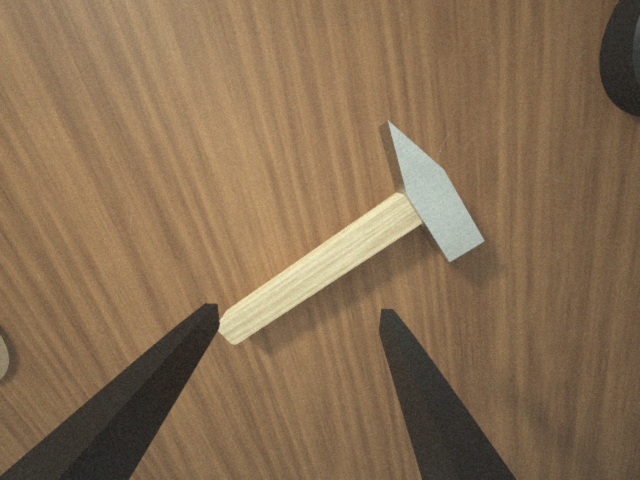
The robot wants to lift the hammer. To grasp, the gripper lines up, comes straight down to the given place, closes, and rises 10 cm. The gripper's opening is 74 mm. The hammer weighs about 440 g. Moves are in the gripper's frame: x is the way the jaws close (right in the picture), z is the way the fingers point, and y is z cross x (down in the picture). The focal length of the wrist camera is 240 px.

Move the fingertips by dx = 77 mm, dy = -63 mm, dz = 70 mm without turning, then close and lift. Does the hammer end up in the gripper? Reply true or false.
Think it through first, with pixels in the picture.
Open fingertips: (370, 173) and (483, 175)
Their height above the table: 13 mm
Way in: clear.
The fingers overlap it by 13 mm from their tips.
Width at the pads: 34 mm
Once gripped, the pads press on it about 10° from head-on.
Weight: about 440 g
Center of mass: (415, 209), 23 mm horizontally from the middle of where it's gripped
The pads can hold that.
Answer: true

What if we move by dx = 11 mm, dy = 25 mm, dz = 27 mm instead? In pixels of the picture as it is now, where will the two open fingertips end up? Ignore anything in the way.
(260, 325) and (385, 328)

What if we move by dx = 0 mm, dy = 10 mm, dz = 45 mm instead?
(248, 287) and (362, 291)

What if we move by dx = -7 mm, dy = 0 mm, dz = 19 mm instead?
(220, 293) and (359, 297)

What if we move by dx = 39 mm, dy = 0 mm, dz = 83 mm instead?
(312, 254) and (406, 256)
